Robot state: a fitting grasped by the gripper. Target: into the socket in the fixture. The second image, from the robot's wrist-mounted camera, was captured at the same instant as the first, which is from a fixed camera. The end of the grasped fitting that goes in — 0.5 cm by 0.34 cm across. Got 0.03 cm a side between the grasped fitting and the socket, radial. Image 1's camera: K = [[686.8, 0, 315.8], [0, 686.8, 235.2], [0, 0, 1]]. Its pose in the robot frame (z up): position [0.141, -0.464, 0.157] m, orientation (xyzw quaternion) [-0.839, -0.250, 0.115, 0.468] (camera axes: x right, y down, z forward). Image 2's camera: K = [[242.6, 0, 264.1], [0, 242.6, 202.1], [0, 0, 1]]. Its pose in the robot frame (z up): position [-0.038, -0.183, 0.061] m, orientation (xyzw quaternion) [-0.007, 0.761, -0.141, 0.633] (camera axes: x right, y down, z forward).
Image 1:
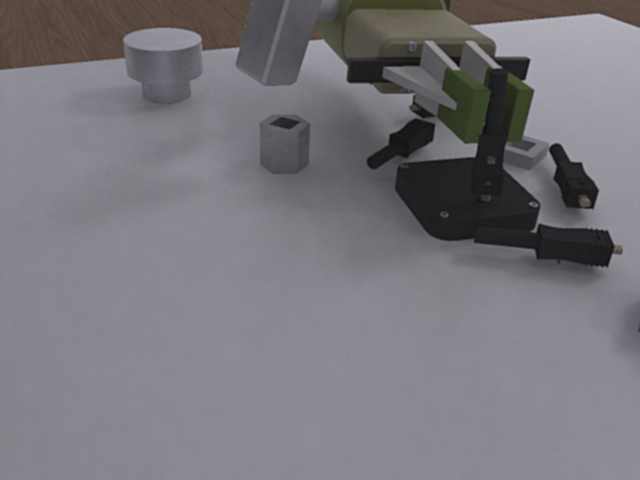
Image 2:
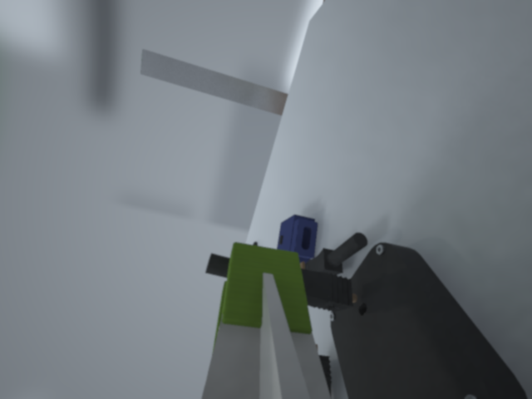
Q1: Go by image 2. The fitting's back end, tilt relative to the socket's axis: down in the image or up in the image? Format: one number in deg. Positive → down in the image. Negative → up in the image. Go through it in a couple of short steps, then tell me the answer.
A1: Tip at (353,298)
50 mm back along its center line: (243,271)
If it were straight, that would be at (240,278)
The difference has a component of 7.1 px up in the image
At about 2.65 px/mm, that's 7.1 / 2.65 = 2.7 mm
Its back end leans asin(2.7 / 50) = 3° that way, so its tip points down in the image
Final answer: -3

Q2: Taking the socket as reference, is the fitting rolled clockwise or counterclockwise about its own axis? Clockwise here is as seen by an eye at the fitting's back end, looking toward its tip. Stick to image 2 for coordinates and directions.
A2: clockwise

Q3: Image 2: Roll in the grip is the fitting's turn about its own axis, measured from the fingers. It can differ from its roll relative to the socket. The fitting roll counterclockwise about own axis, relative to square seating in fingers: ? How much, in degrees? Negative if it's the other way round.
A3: -24

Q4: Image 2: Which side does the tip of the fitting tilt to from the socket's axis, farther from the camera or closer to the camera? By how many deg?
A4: farther, 4°

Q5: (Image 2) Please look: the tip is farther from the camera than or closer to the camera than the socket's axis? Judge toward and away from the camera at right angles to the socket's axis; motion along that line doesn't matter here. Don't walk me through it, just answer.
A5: farther

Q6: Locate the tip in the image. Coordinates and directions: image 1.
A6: (484,199)

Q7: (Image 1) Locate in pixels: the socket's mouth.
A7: (480,200)

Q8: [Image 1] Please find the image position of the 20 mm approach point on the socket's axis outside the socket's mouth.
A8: (487,163)

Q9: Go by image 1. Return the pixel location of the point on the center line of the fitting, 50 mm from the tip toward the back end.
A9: (495,101)

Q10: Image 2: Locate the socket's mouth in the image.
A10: (362,308)

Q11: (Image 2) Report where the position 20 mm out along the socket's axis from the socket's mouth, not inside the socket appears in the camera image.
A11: (318,301)

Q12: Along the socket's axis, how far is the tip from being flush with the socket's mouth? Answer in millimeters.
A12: 2.8 mm

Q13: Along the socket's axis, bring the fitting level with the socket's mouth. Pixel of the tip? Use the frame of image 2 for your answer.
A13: (359,299)

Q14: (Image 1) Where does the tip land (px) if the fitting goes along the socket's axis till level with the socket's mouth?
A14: (483,204)

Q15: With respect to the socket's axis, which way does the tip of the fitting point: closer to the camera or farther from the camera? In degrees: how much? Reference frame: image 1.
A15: farther, 3°

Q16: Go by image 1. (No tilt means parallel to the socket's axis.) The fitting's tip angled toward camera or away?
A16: away
